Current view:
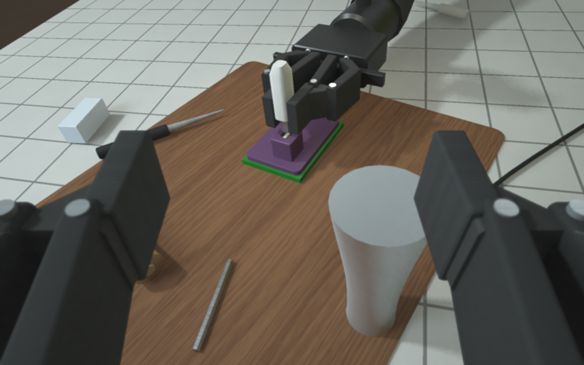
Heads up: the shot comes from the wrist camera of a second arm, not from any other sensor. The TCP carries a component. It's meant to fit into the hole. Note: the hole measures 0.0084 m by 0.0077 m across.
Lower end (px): [287, 129]
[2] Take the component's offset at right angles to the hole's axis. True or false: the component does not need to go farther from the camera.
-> True
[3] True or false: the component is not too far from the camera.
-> False
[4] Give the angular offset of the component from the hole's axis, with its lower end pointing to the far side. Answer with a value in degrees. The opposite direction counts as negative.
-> 0
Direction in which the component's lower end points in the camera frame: [0.08, 0.71, 0.70]
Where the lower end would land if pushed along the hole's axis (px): [287, 132]
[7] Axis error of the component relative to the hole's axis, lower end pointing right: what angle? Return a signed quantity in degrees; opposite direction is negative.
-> 0
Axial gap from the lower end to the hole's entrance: 3.1 mm
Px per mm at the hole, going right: 1.3
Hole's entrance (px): [286, 134]
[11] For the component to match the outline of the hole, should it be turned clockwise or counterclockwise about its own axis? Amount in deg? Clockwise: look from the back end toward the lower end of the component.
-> Unclear from this view: somewhere between 25 degrees clockwise and 11 degrees counterclockwise. A closer look or another angle would help.
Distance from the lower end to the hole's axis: 2.2 mm
